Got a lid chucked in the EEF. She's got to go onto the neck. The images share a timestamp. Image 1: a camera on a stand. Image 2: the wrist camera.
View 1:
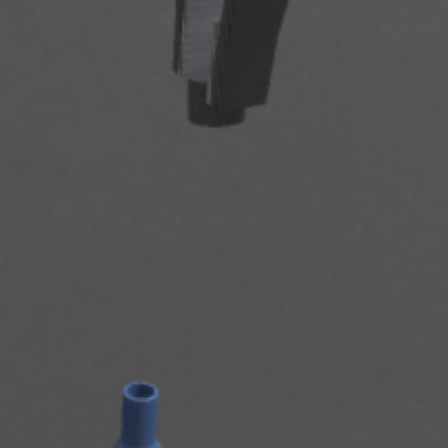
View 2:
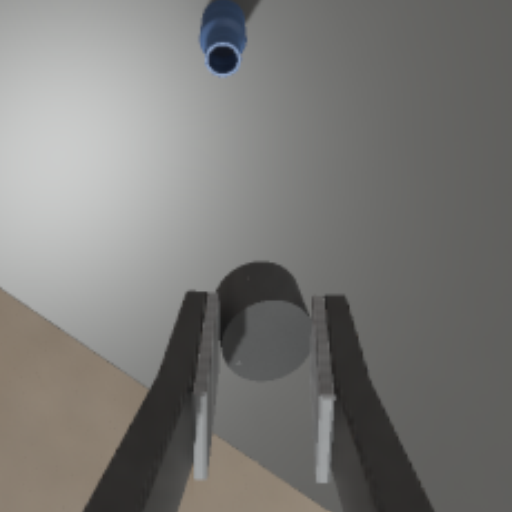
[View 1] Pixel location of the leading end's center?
[216, 118]

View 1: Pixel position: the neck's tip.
[140, 391]

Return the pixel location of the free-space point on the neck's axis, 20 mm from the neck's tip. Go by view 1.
[143, 340]

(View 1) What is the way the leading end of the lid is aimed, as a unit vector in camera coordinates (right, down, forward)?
[0.07, 0.87, 0.49]

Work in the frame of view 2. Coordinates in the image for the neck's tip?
[222, 59]

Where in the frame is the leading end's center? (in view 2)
[256, 298]

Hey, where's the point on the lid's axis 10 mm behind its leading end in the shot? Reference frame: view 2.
[265, 329]

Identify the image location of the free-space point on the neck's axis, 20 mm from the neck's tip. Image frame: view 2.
[222, 79]

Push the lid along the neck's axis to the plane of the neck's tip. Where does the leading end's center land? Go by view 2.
[245, 131]

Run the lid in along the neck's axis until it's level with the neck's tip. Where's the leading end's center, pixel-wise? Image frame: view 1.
[197, 366]

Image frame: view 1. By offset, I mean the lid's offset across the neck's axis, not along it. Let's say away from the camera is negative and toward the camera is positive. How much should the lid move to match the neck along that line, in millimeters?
+17.7 mm

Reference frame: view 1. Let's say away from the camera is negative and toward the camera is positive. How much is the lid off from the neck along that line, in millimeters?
-17.7 mm

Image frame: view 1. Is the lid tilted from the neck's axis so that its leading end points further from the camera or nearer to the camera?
Nearer

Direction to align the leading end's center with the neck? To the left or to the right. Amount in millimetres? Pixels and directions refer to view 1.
Left, 18.6 mm
